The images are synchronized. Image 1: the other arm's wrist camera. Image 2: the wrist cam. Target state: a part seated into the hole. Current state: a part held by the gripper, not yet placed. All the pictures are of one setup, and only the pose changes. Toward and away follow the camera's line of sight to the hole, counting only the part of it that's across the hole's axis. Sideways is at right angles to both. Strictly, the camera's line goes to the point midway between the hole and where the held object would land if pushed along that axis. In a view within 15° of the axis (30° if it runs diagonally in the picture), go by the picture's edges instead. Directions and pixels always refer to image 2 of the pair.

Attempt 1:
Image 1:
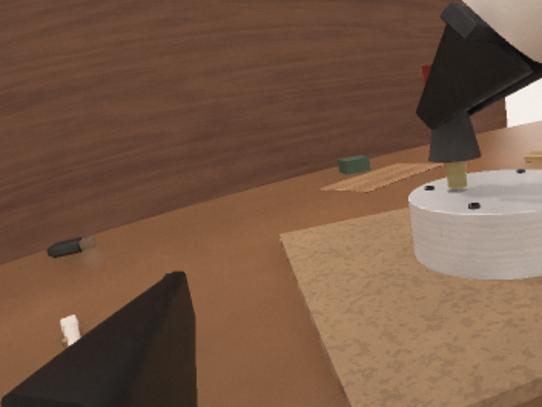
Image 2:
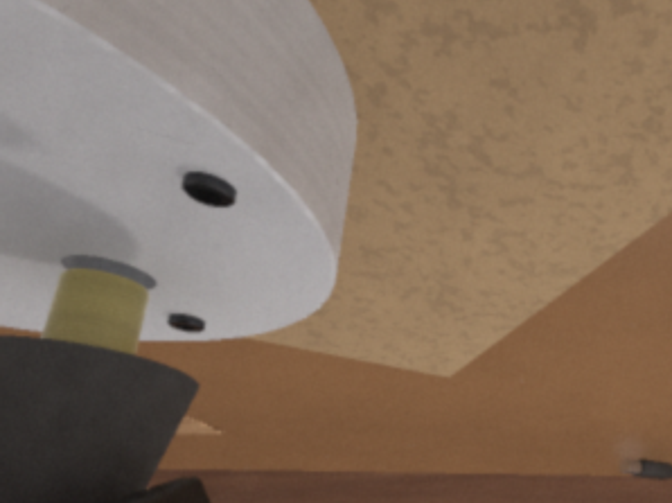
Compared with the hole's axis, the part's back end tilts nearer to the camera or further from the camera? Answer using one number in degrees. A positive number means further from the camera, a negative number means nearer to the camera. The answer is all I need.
0
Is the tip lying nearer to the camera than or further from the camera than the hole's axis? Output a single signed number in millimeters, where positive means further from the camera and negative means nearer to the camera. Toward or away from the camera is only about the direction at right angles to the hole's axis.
-0.3
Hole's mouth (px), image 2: [110, 273]
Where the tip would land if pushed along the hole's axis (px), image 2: [110, 272]

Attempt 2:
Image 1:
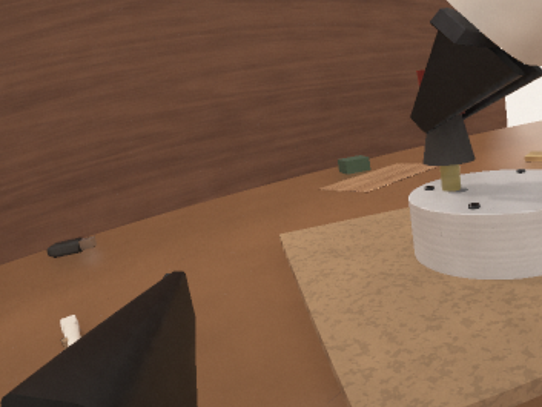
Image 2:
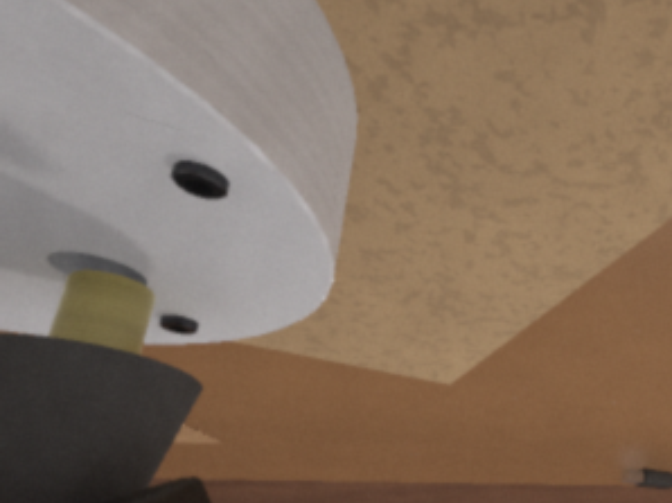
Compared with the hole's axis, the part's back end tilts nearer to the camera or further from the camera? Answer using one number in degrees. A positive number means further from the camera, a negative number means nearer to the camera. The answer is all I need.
0
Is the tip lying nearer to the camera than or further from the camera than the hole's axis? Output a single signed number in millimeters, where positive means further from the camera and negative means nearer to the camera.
3.0
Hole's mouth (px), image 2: [99, 271]
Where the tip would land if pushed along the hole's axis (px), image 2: [114, 285]

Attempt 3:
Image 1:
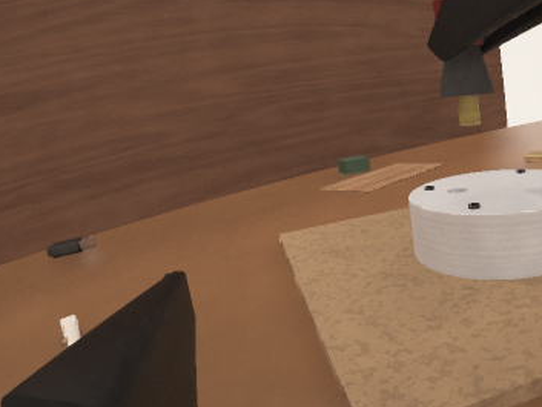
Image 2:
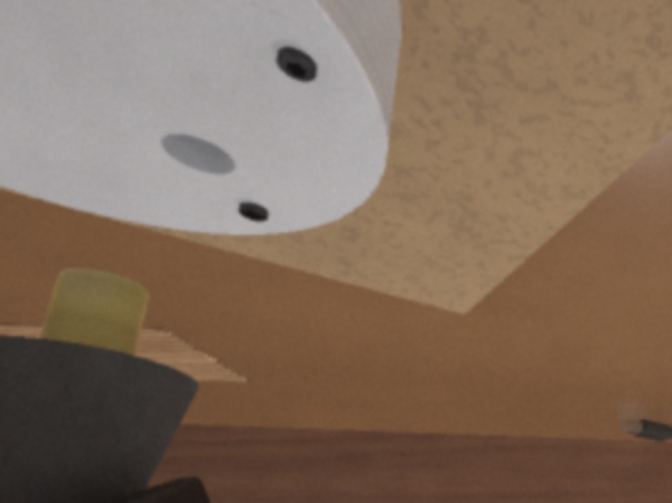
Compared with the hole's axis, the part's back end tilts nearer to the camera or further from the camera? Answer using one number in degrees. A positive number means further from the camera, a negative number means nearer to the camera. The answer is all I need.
0
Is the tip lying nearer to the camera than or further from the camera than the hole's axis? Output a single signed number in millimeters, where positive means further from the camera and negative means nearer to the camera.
-5.3
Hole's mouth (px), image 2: [199, 155]
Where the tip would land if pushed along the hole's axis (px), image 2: [151, 115]
